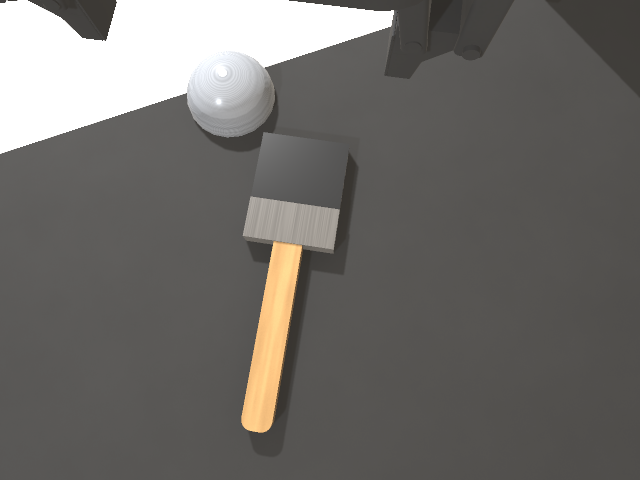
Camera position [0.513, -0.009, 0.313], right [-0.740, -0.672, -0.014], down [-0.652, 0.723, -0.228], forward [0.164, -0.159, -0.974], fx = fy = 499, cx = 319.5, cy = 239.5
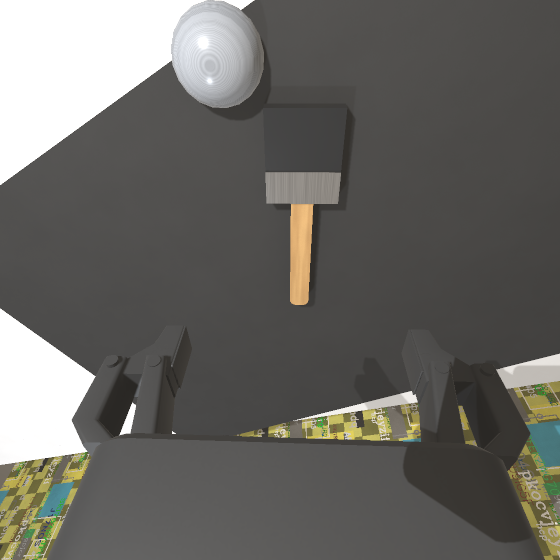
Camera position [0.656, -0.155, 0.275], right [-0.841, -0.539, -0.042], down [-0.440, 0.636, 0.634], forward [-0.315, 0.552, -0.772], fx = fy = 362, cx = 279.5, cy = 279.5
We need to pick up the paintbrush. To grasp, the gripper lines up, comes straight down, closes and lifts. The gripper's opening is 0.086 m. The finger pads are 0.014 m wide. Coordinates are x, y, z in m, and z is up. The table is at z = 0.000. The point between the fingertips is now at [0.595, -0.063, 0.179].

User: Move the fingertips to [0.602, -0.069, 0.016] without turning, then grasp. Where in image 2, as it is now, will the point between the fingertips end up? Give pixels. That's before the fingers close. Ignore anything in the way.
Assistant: [293, 161]

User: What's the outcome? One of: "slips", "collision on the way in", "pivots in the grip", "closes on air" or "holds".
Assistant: closes on air

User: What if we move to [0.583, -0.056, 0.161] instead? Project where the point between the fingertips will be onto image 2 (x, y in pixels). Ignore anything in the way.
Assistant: [307, 329]

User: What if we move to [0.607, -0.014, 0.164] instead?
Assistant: [219, 361]
